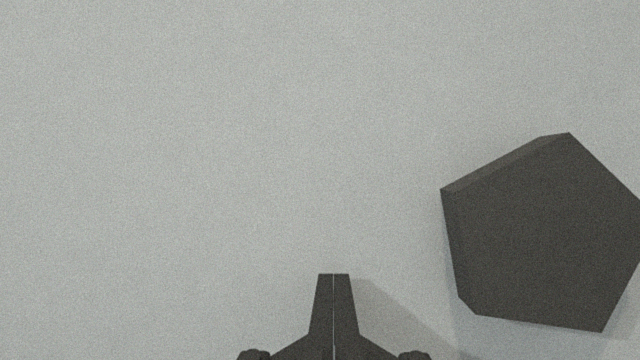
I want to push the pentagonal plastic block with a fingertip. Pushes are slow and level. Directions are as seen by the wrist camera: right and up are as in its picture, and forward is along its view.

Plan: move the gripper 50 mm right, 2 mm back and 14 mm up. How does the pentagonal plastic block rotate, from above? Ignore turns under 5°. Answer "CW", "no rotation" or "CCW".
no rotation
